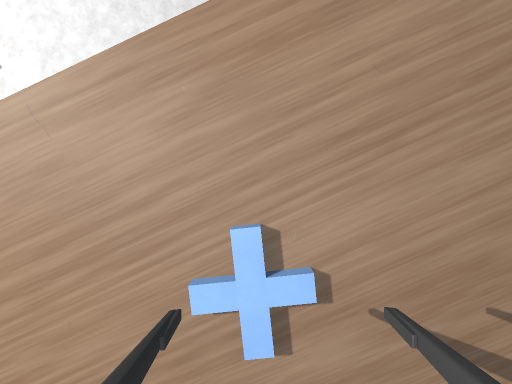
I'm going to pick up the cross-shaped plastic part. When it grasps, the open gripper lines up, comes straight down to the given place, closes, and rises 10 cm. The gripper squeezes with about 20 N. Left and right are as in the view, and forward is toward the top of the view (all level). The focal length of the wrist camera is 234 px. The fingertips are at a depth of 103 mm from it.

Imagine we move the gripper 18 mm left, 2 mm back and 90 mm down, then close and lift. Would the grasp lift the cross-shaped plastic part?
Yes

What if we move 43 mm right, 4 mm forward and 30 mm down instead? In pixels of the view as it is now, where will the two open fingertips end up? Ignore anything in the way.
(273, 277) and (430, 275)

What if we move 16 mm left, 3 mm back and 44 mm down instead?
(178, 278) and (319, 277)

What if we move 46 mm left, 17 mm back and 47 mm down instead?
(134, 298) and (272, 297)

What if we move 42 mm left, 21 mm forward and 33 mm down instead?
(127, 246) and (279, 244)

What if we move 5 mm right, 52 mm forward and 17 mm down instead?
(201, 195) and (377, 193)
